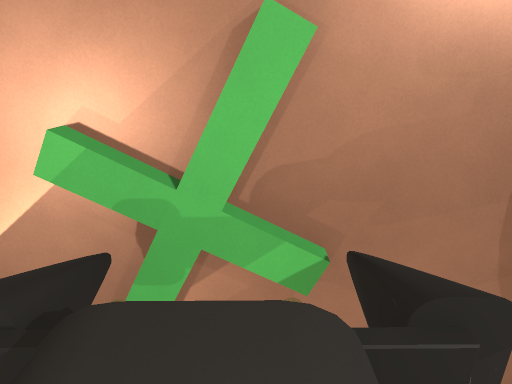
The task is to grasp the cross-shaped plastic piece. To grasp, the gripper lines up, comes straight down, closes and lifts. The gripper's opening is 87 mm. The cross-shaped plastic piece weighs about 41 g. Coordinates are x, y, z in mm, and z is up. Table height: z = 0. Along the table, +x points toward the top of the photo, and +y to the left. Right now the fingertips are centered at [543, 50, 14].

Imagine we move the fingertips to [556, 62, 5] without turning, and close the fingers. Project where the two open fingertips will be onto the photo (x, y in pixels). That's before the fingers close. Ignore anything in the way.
[83, 215] and [312, 214]

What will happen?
It's held firmly, and lifts cleanly.
